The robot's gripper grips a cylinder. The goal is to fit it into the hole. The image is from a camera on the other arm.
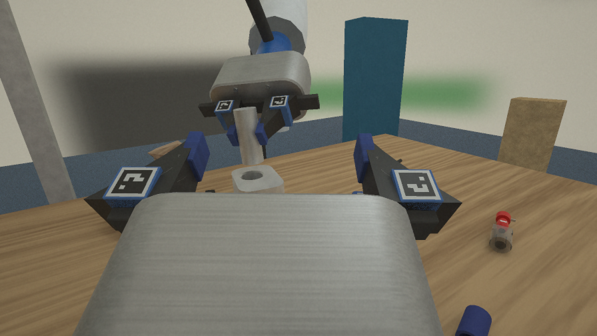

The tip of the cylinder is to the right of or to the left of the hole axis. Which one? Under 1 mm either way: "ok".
right
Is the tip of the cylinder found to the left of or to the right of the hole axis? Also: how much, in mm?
right, 2.5 mm
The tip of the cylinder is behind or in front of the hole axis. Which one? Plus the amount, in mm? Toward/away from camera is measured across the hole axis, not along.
Hard to tell from this view: probably between 4.0 mm behind and 15.0 mm behind. I'd look again from closer, or from another side.
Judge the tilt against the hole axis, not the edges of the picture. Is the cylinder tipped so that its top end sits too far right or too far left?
left
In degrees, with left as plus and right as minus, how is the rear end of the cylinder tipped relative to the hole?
+3.6°
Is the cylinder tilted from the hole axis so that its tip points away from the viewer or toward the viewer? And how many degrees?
toward, 1.7°
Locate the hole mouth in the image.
(251, 175)
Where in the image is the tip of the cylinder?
(253, 161)
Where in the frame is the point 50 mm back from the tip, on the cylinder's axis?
(244, 110)
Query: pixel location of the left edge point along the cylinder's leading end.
(242, 163)
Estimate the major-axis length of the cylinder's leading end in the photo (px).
22 px
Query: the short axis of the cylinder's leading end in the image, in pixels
6 px
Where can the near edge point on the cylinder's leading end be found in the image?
(253, 164)
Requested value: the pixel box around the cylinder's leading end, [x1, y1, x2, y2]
[242, 158, 263, 165]
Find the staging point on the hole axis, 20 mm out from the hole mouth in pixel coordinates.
(250, 155)
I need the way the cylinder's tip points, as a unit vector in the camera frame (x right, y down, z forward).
[0.10, 0.94, 0.32]
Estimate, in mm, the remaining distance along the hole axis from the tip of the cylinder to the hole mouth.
11.6 mm
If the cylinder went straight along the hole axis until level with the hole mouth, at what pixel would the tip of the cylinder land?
(254, 172)
